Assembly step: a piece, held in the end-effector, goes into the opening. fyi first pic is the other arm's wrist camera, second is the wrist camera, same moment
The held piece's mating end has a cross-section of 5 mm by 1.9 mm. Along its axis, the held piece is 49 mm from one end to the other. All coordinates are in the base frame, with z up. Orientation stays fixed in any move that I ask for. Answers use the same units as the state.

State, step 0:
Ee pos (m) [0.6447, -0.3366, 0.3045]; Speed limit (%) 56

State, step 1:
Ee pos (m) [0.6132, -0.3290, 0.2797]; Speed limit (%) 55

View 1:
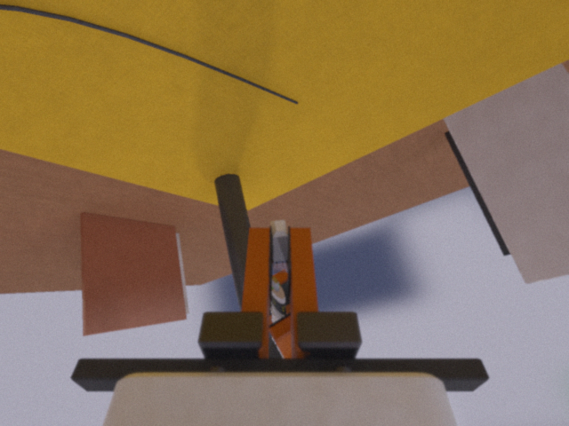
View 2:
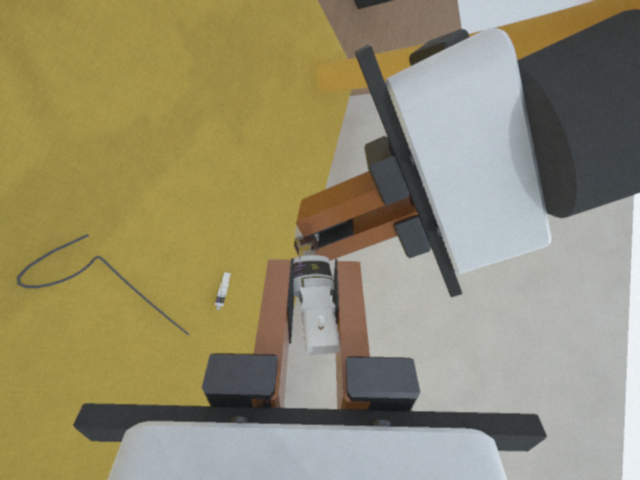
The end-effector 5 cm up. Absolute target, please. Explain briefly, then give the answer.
Now at [0.6132, -0.3290, 0.2797]
Move by [0.0000, 0.0000, 0.0500]
x: 0.6132 + 0.0000 = 0.6132
y: -0.3290 + 0.0000 = -0.3290
z: 0.2797 + 0.0500 = 0.3297
Final answer: [0.6132, -0.3290, 0.3297]
